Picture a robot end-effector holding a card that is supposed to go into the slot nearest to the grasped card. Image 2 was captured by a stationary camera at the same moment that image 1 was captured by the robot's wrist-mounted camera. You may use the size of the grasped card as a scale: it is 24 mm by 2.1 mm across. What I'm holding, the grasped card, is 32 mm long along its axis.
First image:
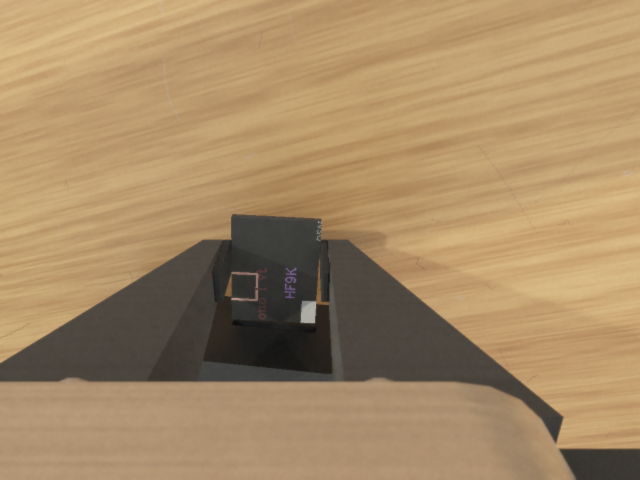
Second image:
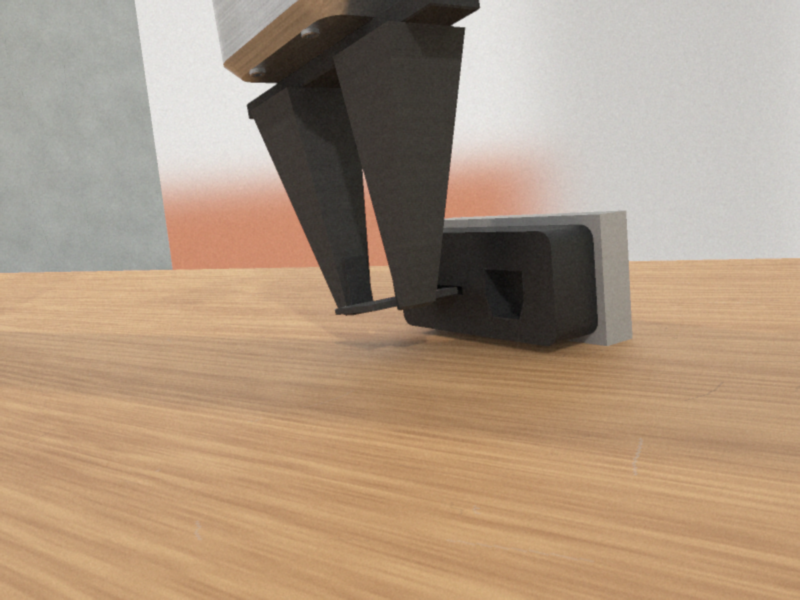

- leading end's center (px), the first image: [273, 319]
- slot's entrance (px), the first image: [273, 326]
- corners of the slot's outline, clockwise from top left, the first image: [233, 319], [316, 327], [315, 332], [231, 324]
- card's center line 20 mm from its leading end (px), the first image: [275, 258]
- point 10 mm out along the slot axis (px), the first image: [273, 296]
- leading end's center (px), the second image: [435, 292]
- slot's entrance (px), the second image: [438, 288]
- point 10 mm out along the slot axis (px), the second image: [414, 293]
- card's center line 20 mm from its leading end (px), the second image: [385, 303]
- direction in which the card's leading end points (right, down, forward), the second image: [0.82, -0.18, 0.54]
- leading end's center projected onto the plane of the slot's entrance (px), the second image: [439, 291]
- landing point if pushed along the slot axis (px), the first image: [273, 324]
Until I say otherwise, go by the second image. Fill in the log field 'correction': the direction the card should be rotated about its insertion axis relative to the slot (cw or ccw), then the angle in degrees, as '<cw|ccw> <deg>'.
cw 7.6
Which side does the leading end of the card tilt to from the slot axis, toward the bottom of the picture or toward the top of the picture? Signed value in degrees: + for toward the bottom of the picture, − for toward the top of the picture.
-0.6
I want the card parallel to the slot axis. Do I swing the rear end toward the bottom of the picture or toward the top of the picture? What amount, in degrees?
up, 0.6°
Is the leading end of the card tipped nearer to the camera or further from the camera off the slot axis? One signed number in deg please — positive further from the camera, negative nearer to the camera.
-2.0
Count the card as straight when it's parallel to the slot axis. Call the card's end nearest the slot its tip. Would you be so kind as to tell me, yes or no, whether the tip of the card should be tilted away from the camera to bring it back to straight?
Yes
